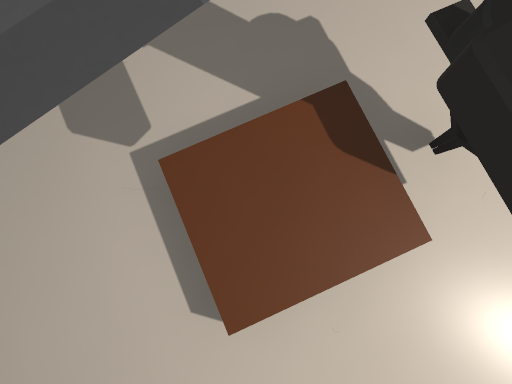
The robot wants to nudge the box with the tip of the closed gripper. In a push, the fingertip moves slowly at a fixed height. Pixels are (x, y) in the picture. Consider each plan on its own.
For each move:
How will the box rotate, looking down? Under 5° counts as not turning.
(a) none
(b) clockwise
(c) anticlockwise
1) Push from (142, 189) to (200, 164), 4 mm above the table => b
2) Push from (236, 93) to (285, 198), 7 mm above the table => a
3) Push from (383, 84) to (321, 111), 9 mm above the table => c
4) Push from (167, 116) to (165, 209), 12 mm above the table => c
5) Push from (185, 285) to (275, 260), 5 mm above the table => c
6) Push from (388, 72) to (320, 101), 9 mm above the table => c
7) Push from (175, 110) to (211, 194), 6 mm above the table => c
